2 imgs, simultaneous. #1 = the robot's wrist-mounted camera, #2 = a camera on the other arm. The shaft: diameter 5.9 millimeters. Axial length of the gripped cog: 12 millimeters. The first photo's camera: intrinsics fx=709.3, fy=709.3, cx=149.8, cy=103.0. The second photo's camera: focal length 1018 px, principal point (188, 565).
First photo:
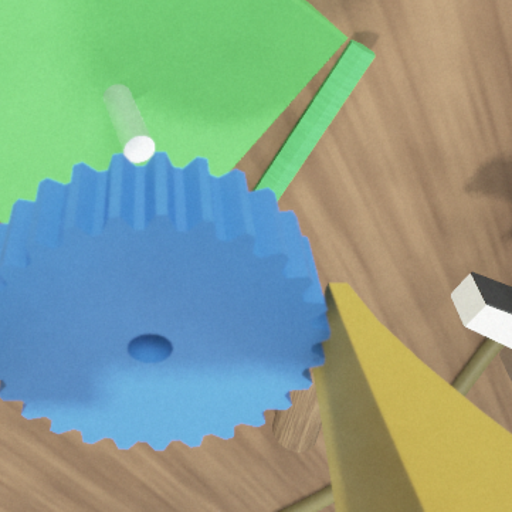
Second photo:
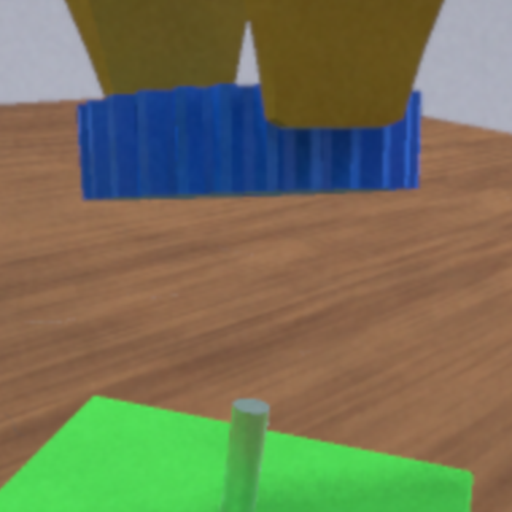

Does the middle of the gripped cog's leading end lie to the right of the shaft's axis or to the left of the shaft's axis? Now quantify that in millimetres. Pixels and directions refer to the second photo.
Left, 4 mm
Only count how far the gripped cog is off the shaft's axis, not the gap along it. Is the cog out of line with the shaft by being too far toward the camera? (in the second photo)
No
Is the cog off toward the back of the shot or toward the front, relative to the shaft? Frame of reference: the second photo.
Toward the back
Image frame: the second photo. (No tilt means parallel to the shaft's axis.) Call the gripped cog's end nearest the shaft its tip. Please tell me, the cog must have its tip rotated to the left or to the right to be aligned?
To the left.
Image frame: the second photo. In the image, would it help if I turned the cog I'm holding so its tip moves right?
No
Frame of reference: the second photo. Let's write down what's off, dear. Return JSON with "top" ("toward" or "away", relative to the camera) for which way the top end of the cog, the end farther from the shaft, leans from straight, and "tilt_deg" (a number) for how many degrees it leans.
{"top": "away", "tilt_deg": 12}
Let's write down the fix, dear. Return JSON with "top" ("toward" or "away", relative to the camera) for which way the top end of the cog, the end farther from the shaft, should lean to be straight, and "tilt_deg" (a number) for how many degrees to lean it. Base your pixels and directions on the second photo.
{"top": "toward", "tilt_deg": 12}
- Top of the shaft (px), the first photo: (139, 149)
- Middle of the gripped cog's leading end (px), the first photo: (150, 280)
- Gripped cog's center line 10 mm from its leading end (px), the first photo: (150, 335)
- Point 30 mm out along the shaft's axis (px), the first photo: (187, 261)
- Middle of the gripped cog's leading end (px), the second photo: (248, 194)
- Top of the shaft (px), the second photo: (251, 405)
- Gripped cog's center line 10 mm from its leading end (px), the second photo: (247, 119)
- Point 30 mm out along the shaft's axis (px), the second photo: (278, 209)
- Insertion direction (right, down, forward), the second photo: [-0.09, 0.85, 0.52]
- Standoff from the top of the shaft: 31 mm
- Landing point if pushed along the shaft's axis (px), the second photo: (224, 392)
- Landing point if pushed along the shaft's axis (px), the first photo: (108, 162)
